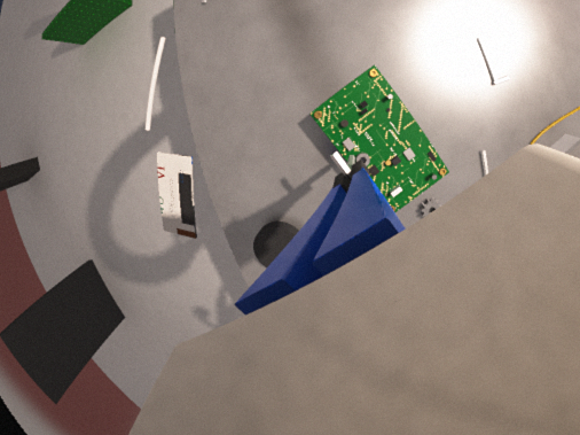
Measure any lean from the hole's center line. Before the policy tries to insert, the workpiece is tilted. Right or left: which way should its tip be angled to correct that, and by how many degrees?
Left, 2 degrees

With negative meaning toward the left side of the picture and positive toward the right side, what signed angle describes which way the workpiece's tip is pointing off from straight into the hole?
+2°

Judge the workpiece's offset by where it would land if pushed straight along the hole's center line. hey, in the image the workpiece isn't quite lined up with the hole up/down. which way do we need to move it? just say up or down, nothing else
down

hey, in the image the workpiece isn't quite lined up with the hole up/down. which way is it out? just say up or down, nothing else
up

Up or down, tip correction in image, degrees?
Down 3°

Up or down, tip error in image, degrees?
Up 3°

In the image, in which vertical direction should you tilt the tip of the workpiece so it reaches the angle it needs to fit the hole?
Down

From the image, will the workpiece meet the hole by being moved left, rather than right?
No
